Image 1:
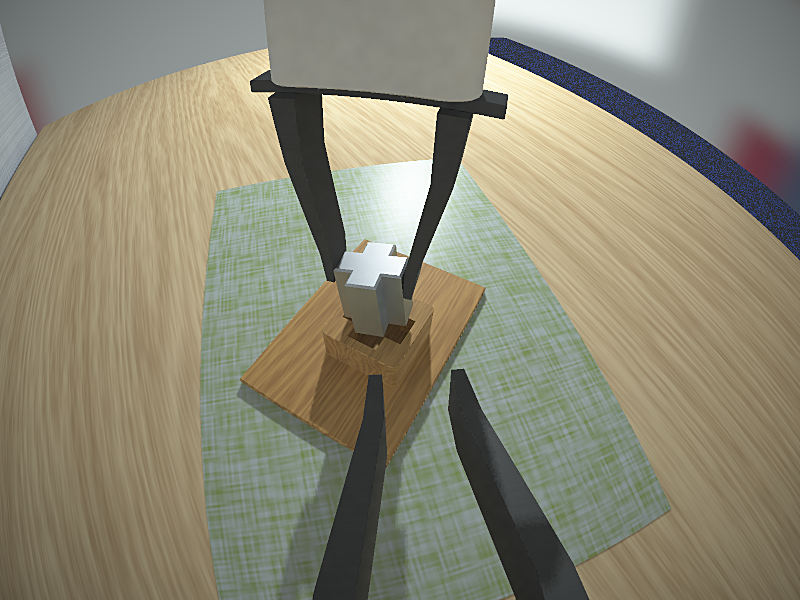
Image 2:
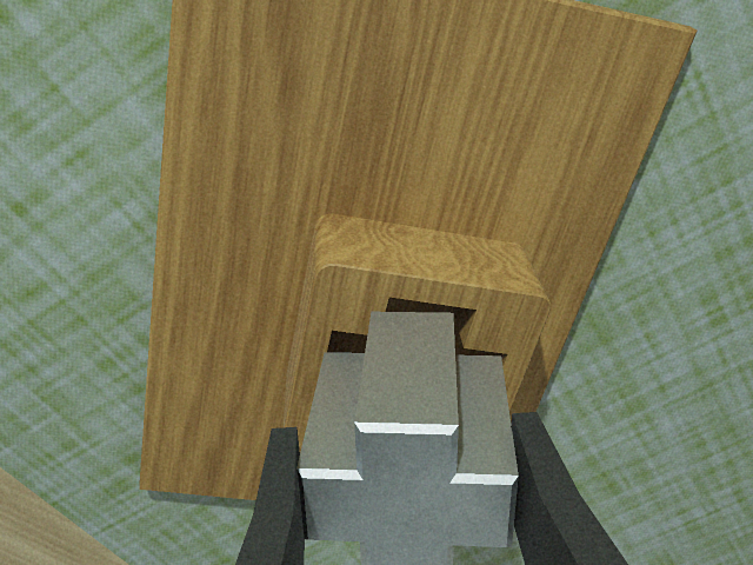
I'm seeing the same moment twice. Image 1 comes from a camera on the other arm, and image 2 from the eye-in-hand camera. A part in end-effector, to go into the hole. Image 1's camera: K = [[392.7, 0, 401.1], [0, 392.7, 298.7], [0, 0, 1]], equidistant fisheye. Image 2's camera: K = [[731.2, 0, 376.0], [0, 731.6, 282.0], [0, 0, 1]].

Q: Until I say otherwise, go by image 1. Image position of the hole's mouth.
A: (378, 319)
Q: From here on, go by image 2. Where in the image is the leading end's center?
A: (412, 383)
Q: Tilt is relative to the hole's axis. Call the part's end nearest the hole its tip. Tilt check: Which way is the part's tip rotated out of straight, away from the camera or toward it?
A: The tip is rotated 5° away from the camera.
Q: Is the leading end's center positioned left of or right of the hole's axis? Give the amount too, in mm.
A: left, 0.1 mm
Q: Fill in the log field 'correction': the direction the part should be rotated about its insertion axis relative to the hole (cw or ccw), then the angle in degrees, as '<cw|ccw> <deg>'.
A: cw 13
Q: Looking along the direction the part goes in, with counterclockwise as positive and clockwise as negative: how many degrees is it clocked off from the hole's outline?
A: 13°
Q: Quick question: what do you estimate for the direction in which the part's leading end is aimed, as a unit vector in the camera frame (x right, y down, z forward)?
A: [0.07, -0.47, 0.88]
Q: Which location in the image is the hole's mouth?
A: (411, 376)
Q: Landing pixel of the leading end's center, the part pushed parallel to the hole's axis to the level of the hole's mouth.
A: (410, 371)
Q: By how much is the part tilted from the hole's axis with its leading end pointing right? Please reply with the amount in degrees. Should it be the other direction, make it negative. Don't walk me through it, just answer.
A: 7
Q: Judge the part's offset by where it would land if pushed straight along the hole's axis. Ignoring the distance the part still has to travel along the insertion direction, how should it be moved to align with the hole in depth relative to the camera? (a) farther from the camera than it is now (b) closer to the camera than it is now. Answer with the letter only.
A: a
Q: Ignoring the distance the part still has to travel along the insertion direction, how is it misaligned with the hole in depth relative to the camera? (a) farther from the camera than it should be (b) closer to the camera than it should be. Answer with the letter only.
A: b
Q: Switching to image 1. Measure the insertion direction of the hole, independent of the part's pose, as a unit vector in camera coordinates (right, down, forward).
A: [-0.04, 0.65, 0.76]
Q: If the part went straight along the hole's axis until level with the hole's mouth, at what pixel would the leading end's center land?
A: (379, 316)
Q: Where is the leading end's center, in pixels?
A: (379, 312)
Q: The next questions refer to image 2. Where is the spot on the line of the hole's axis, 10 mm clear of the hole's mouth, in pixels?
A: (415, 404)
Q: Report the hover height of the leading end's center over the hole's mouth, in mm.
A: 4.7 mm
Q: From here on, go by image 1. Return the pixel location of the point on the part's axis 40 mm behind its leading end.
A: (371, 264)
